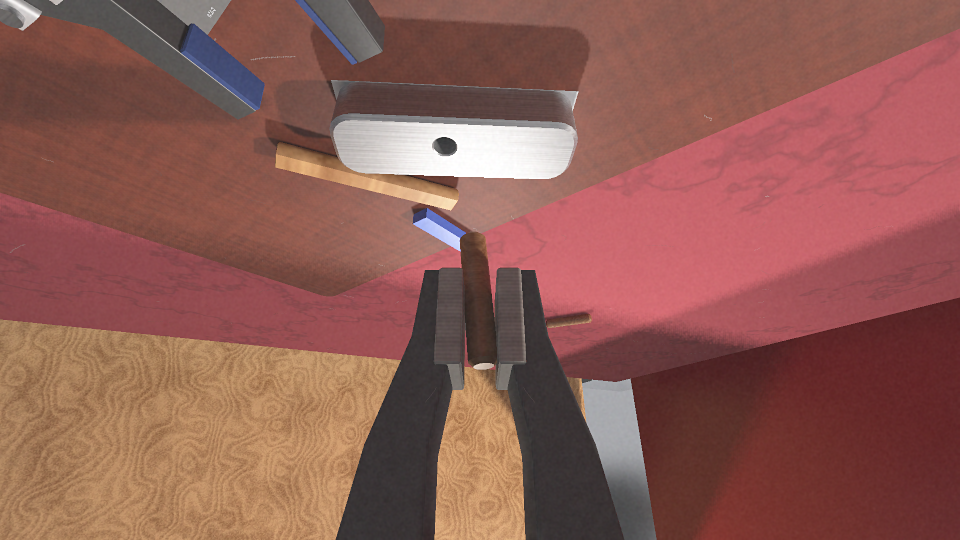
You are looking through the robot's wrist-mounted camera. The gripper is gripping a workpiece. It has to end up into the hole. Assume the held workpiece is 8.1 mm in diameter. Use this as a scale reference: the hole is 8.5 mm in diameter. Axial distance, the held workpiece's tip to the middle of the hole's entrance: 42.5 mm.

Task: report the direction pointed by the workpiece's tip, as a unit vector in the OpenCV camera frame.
[-0.08, -0.86, 0.51]
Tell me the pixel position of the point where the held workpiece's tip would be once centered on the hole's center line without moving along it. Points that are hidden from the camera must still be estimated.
(440, 241)
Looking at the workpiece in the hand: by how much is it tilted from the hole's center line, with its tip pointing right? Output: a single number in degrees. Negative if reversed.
-4
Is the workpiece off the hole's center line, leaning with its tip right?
No
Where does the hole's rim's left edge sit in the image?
(433, 146)
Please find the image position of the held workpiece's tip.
(472, 236)
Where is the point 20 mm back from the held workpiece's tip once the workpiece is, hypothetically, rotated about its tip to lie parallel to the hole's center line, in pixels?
(472, 293)
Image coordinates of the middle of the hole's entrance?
(444, 147)
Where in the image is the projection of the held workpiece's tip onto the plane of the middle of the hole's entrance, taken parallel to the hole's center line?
(472, 141)
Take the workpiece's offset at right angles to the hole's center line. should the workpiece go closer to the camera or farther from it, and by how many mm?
farther from the camera, 3.3 mm
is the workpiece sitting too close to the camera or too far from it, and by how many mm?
too close to the camera, 3.3 mm
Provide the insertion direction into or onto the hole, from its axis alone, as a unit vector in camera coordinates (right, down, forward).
[-0.01, -0.86, 0.51]
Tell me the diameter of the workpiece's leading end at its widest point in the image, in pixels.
17
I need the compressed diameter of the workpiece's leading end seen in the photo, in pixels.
10
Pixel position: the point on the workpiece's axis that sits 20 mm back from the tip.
(477, 293)
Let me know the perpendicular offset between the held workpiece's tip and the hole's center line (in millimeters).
10.5
